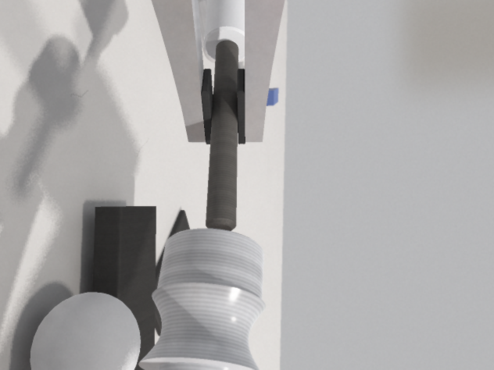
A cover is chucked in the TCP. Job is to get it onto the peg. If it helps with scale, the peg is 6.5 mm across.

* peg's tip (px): [220, 229]
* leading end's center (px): [214, 249]
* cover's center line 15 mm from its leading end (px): [204, 341]
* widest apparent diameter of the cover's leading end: 98 px
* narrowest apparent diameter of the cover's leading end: 40 px
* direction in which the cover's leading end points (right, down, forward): [0.08, -0.79, 0.61]
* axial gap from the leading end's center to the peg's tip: 0.91 cm
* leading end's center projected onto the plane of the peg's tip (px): [216, 203]
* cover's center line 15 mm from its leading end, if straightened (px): [210, 342]
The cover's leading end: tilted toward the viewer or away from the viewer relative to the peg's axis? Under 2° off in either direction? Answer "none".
none
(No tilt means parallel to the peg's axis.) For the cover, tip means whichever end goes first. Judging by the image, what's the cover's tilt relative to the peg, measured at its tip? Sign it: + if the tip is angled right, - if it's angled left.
4°
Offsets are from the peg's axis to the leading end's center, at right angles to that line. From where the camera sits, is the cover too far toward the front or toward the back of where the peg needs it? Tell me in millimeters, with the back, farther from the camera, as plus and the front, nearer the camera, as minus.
-11.3 mm
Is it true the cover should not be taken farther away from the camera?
No
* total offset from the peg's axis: 1.13 cm
